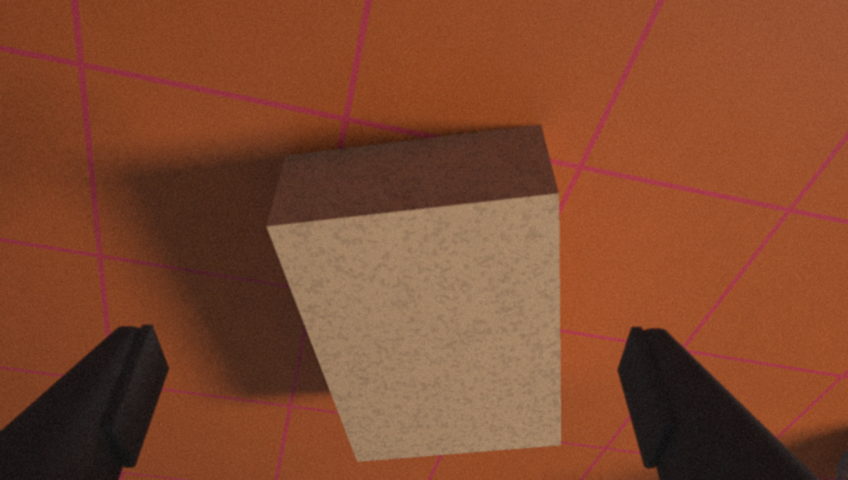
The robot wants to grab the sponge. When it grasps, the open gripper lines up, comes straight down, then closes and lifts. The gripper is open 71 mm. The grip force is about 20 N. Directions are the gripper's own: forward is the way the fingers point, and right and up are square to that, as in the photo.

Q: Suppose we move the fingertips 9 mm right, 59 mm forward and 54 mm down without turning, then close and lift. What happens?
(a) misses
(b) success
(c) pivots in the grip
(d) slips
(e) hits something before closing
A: b

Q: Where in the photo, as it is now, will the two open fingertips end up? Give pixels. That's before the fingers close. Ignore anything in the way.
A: (303, 307) and (563, 308)
